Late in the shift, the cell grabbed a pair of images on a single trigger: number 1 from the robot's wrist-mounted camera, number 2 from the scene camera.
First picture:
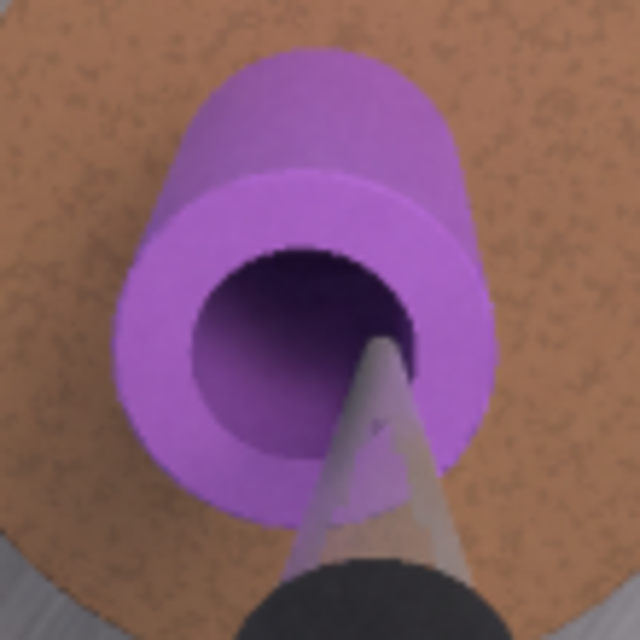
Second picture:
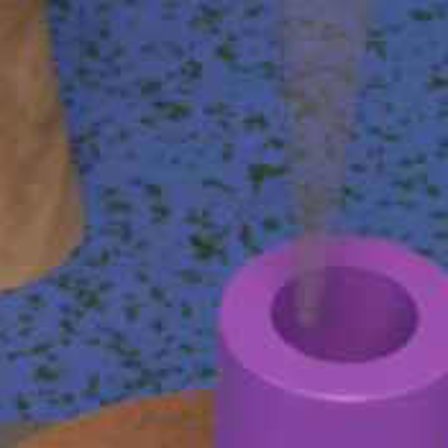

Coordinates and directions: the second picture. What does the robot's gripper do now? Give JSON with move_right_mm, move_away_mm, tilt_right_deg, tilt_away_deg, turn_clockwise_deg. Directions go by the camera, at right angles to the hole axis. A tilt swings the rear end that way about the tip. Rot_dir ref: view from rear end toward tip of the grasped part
{"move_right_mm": 3.9, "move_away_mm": 3.8, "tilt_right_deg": 0, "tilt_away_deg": -2, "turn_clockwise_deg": 0}
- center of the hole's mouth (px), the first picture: (303, 355)
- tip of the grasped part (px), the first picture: (381, 352)
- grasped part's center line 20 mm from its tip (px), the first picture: (379, 454)
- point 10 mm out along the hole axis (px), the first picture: (299, 399)
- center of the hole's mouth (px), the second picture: (344, 314)
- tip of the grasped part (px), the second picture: (307, 317)
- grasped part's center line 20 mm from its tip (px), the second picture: (315, 167)
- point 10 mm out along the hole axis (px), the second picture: (349, 242)
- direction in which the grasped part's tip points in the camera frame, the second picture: [-0.01, 0.78, 0.62]
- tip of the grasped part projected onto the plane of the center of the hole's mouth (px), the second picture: (306, 335)
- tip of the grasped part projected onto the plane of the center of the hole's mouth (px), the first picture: (381, 342)
